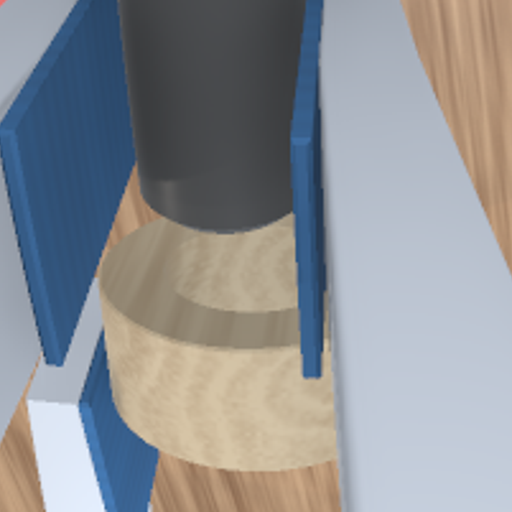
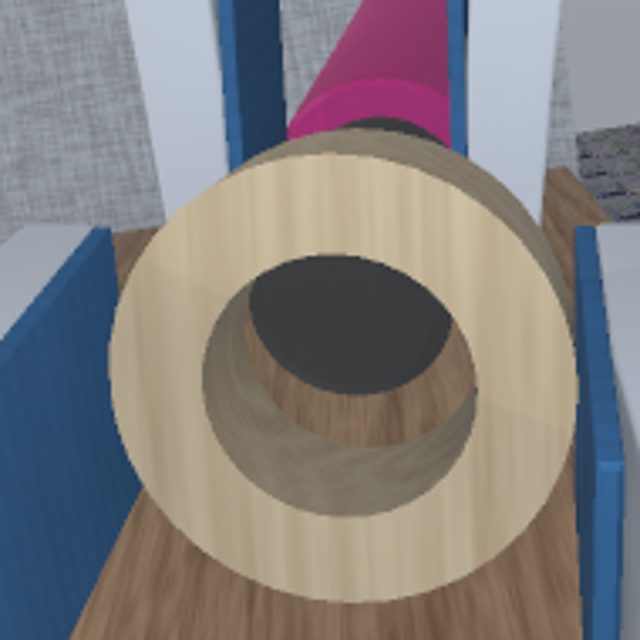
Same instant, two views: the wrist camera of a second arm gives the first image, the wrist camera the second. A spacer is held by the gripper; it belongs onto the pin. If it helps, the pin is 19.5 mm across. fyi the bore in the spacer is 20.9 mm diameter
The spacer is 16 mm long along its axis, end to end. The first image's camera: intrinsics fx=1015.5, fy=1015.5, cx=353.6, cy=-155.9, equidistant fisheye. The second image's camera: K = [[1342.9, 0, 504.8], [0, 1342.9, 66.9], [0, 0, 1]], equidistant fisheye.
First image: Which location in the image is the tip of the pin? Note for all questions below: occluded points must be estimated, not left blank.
(229, 192)
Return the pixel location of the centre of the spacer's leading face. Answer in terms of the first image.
(256, 265)
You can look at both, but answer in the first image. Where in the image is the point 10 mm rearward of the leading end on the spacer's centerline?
(260, 338)
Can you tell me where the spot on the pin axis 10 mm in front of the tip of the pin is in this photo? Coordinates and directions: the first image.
(235, 262)
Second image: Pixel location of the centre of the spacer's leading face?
(363, 334)
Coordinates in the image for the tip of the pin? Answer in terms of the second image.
(347, 313)
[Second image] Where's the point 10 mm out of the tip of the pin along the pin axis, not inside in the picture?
(333, 361)
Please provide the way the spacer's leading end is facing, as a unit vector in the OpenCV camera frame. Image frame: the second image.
[0.02, -0.07, 1.00]
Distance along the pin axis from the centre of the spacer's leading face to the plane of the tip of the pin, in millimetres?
8.7 mm
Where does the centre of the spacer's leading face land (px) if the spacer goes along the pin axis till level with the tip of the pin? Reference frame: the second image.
(374, 293)
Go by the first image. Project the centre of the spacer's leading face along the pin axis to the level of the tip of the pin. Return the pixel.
(251, 203)
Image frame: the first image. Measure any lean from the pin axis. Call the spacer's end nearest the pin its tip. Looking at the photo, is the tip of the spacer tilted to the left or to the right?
To the right.
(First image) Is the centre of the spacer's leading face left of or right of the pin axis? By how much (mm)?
2.3 mm right
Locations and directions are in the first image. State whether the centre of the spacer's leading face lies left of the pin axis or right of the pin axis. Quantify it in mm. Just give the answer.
2.3 mm right
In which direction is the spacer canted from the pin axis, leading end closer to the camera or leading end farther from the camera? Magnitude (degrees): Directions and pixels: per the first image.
10 deg farther
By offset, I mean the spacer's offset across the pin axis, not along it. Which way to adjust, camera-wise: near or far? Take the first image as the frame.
Far.
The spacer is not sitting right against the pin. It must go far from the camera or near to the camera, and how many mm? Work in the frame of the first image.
Far from the camera, by 2.4 mm.
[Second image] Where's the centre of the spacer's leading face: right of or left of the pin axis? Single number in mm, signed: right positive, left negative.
1.9
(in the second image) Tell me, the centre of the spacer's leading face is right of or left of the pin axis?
right
